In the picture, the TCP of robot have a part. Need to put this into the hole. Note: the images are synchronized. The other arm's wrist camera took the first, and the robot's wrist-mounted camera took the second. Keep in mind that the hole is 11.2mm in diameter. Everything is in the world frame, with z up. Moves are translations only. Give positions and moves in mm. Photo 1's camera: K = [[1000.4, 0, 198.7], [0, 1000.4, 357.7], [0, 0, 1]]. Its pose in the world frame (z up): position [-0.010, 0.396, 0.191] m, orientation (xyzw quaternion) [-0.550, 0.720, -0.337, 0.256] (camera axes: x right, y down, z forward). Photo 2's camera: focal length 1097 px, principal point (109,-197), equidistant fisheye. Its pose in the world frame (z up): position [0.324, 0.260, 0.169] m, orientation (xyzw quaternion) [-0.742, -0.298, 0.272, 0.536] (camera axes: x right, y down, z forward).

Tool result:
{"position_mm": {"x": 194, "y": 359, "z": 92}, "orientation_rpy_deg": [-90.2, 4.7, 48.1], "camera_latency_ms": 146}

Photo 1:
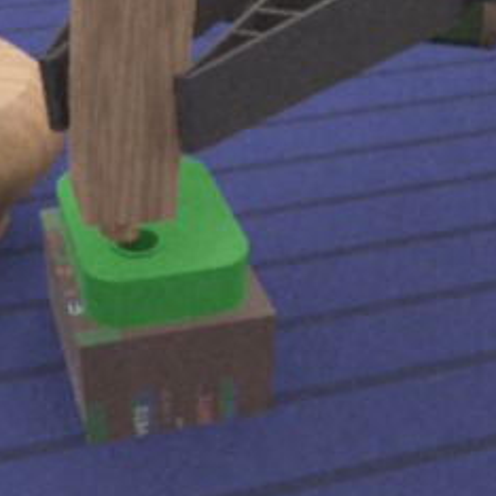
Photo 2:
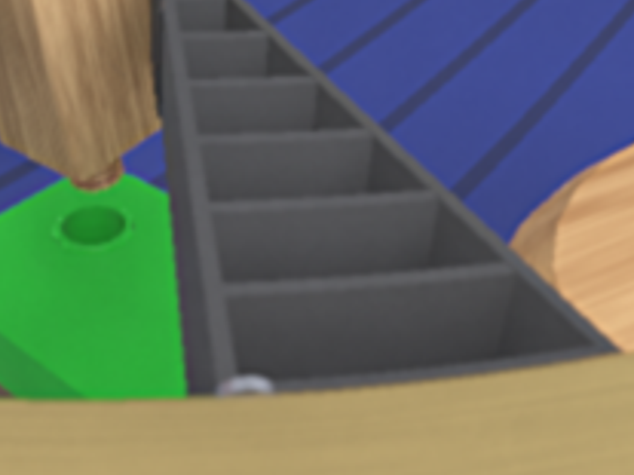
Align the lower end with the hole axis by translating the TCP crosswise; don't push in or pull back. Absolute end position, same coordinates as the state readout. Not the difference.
{"x": 198, "y": 354, "z": 92}
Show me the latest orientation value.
[-90.2, 4.7, 48.1]
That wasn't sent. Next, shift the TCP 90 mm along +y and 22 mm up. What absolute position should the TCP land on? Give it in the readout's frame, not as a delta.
{"x": 194, "y": 449, "z": 114}
